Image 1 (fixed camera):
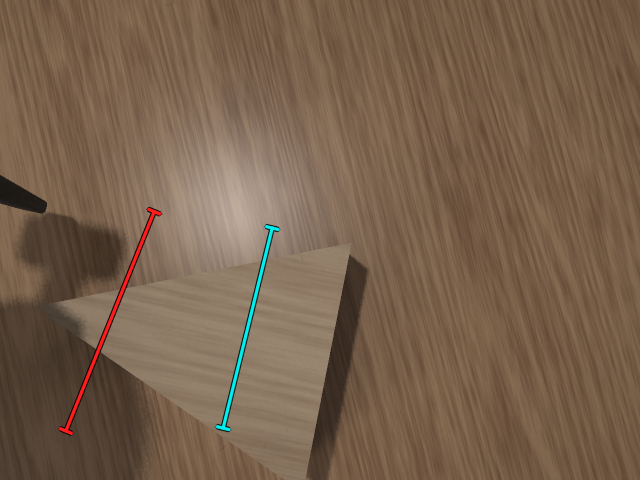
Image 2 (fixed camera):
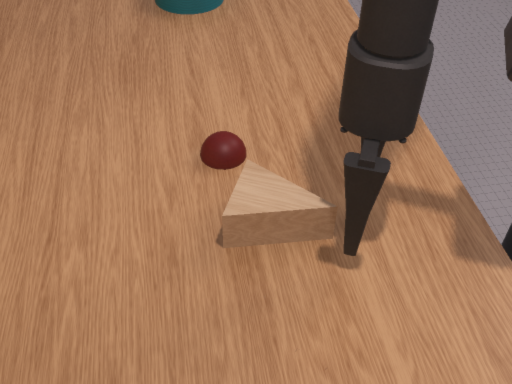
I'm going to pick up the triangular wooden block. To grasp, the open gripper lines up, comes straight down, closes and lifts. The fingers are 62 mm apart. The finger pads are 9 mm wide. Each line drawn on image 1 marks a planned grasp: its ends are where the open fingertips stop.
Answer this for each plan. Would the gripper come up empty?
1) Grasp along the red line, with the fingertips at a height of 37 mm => Yes.
